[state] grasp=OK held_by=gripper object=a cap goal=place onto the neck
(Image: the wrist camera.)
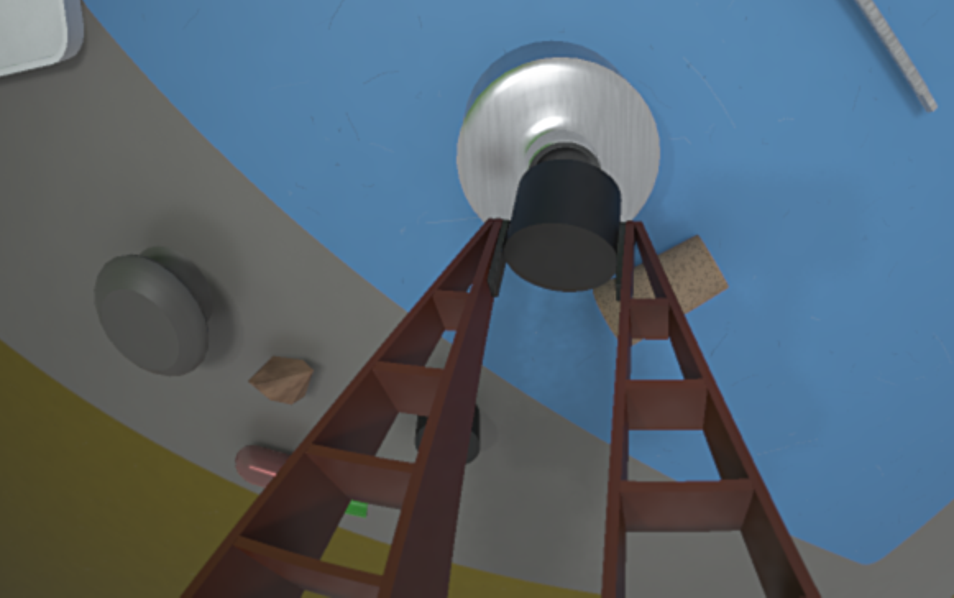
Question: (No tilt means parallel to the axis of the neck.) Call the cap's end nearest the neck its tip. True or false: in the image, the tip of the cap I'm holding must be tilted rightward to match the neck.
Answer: False

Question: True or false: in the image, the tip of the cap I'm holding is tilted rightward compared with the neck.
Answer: True

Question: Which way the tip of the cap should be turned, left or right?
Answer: It should be turned to the left.

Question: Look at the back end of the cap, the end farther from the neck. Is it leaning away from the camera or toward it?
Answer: Away

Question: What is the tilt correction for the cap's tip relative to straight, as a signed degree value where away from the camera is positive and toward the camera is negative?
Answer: +22°
